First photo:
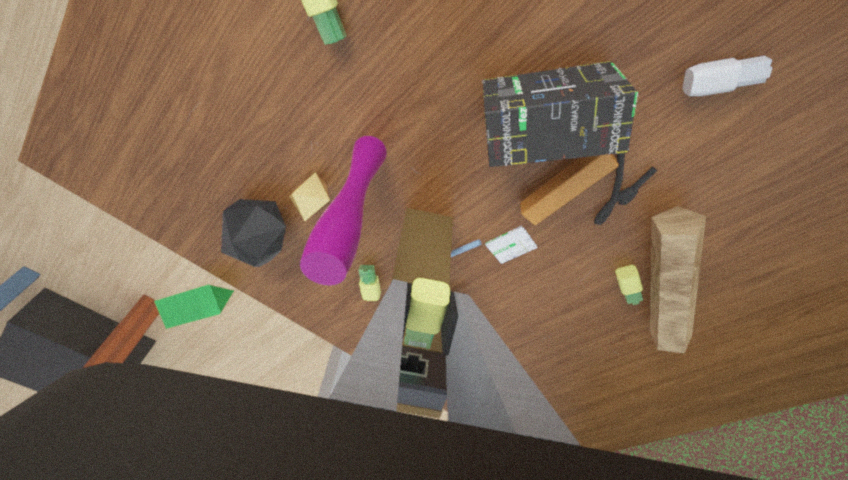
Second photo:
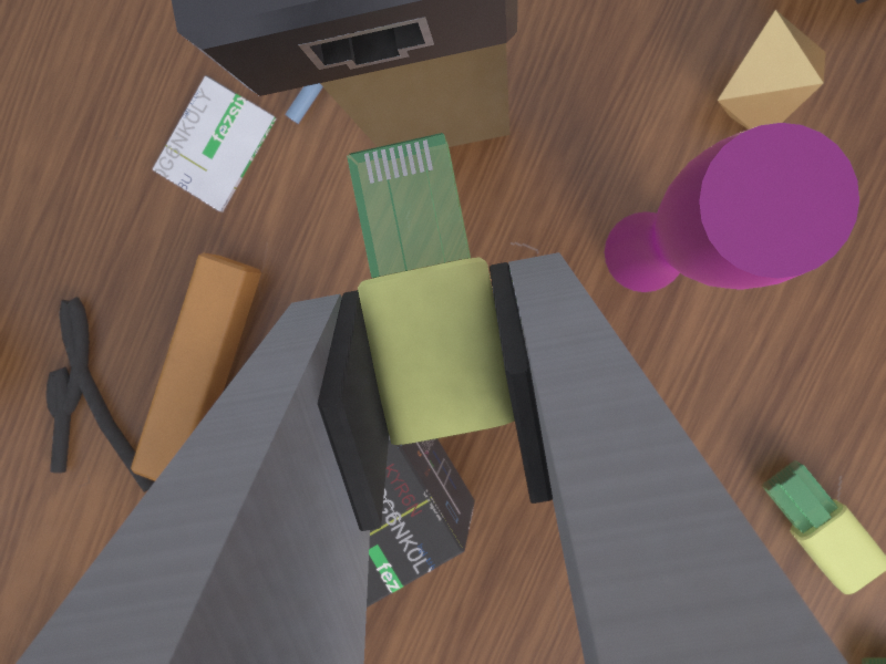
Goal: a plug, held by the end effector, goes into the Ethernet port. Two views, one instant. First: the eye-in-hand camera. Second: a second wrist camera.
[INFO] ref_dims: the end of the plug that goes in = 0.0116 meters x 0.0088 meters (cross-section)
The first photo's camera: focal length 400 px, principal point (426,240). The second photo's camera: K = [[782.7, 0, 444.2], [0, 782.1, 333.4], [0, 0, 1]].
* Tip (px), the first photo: (417,340)
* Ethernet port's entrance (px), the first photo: (412,365)
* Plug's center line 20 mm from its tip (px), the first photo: (424,313)
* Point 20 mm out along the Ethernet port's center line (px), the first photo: (420,340)
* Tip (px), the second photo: (398,148)
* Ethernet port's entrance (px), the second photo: (369,44)
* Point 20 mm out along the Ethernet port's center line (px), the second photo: (401,221)
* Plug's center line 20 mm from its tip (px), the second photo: (431,312)
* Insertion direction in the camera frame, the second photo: [-0.18, -0.98, -0.02]
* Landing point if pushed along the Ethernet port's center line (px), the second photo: (382,61)
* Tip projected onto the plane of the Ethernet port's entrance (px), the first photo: (413,353)
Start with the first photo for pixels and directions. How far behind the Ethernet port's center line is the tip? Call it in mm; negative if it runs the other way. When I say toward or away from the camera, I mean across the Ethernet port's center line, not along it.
+6.4
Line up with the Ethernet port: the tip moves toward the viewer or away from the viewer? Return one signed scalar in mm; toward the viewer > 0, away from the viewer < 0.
+6.4
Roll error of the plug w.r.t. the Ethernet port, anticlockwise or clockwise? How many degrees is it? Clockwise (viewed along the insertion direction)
1° clockwise
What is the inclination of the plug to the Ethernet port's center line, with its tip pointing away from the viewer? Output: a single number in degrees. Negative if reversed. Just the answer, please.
0
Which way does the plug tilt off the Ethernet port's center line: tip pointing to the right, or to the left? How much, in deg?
1° right
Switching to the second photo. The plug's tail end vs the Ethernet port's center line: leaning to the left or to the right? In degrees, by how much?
1° right
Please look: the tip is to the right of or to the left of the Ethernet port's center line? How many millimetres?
1.2 mm right
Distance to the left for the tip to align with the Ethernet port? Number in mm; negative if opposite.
+1.2
